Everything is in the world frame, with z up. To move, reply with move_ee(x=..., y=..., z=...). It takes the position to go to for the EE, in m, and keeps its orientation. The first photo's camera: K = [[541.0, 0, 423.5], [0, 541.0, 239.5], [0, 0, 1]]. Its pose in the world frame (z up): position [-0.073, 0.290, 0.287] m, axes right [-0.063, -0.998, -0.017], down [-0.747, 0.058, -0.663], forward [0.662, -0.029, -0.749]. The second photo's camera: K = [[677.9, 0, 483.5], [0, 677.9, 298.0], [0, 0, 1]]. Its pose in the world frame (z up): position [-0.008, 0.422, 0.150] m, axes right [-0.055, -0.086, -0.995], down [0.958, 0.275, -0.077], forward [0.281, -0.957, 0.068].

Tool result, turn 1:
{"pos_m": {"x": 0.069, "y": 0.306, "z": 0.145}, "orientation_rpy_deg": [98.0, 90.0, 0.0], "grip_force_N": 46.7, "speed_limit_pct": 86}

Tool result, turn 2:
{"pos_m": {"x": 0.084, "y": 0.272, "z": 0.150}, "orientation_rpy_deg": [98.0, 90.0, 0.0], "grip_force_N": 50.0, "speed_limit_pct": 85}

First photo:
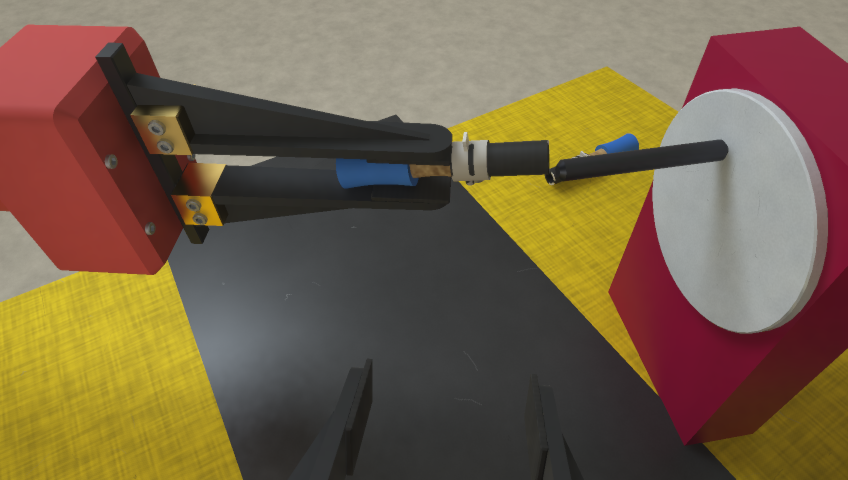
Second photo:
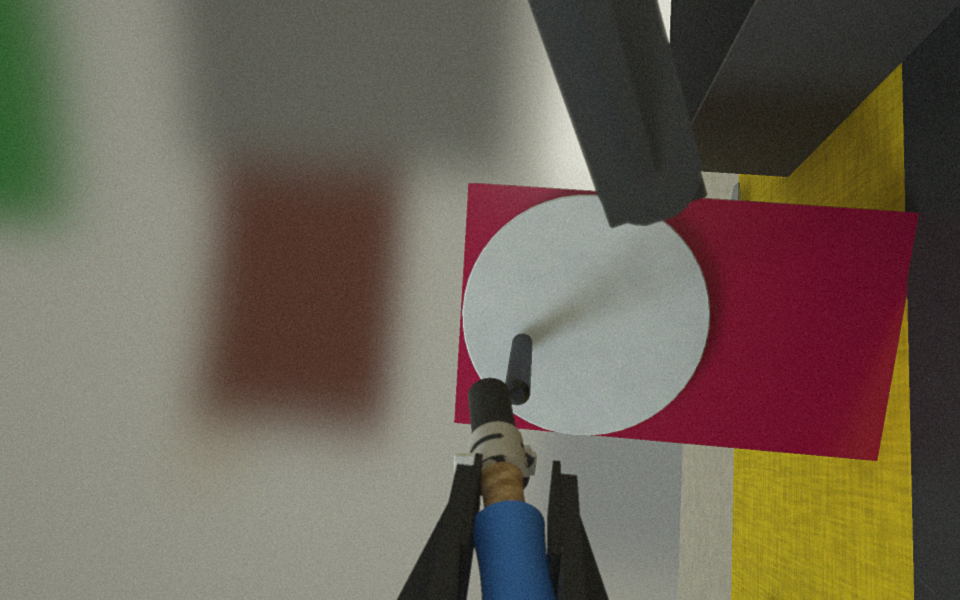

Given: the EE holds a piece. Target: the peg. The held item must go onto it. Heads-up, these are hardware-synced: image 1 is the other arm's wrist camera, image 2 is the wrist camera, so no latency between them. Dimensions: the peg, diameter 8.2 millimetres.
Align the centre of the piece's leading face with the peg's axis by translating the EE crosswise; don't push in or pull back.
move_ee(x=0.085, y=0.272, z=0.142)

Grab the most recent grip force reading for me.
50.0 N
